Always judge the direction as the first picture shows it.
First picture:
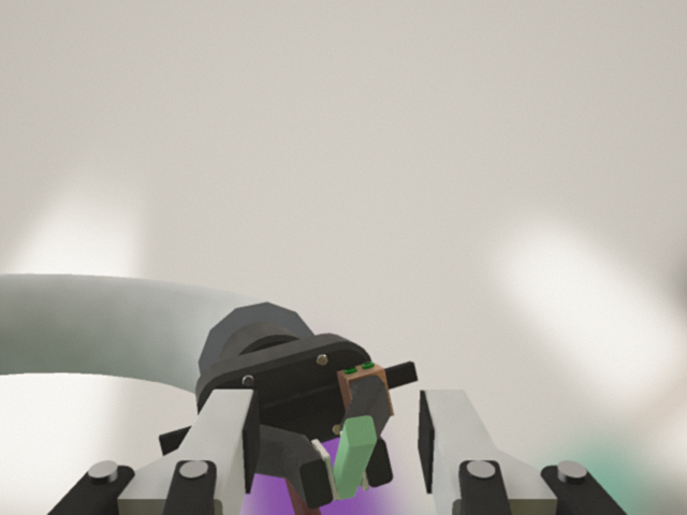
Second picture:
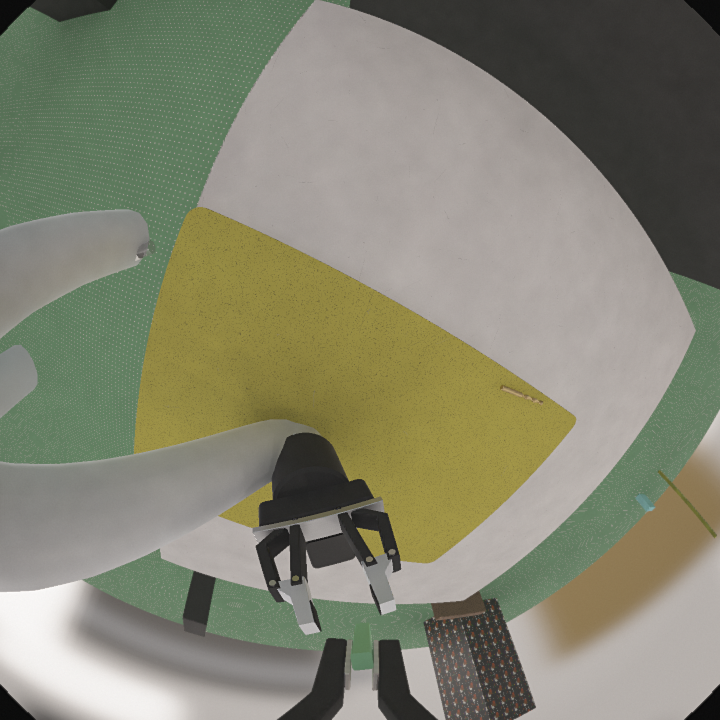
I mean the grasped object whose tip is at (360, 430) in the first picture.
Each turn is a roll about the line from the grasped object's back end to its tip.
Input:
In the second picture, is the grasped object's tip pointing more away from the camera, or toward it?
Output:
Away
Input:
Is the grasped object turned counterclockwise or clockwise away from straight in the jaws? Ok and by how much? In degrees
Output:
9° clockwise
